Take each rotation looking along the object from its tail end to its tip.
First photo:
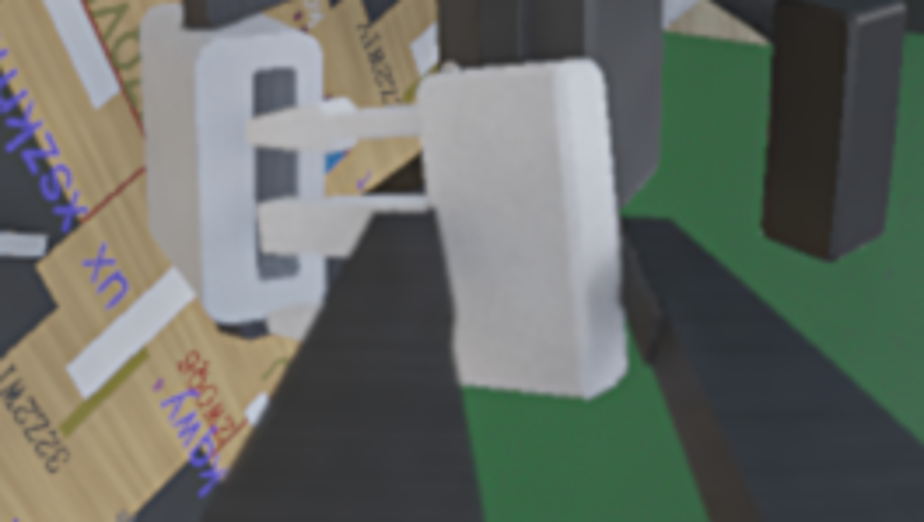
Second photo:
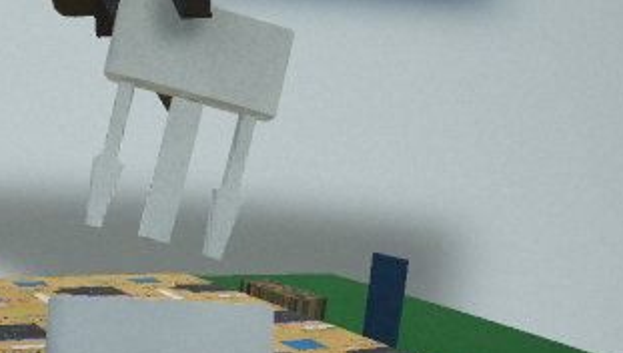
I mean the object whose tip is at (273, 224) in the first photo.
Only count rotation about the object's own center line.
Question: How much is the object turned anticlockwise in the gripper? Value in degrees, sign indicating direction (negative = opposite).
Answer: 12
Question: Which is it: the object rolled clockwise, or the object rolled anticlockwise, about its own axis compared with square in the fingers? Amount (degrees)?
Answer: anticlockwise, 12 degrees
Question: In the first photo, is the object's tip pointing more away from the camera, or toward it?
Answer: away
